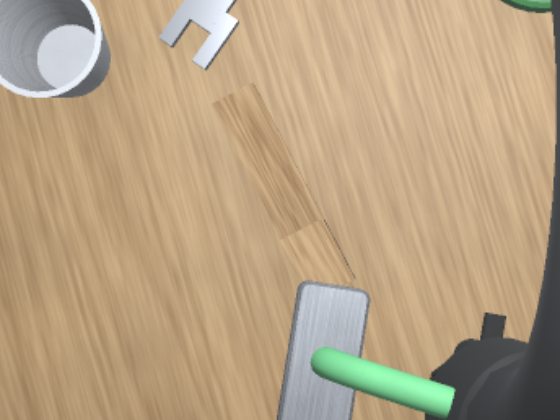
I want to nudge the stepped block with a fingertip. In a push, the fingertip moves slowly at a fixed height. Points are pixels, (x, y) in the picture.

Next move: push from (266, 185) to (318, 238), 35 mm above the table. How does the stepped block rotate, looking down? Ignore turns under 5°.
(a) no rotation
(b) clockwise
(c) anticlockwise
a
